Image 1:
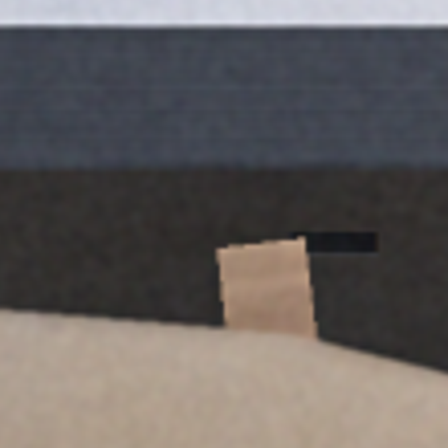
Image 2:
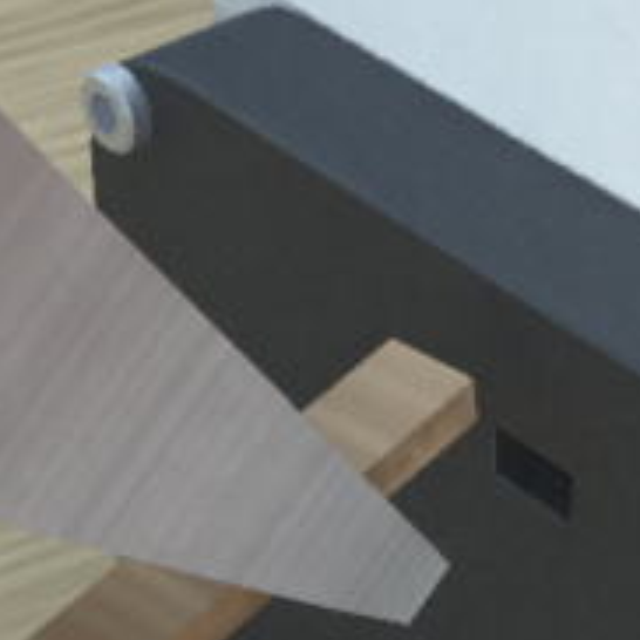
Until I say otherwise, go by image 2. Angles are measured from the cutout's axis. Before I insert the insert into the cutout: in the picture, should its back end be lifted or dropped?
Lifted
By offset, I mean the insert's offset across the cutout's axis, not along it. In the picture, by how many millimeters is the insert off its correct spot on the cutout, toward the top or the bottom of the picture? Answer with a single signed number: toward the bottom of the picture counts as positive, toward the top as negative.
-9 mm
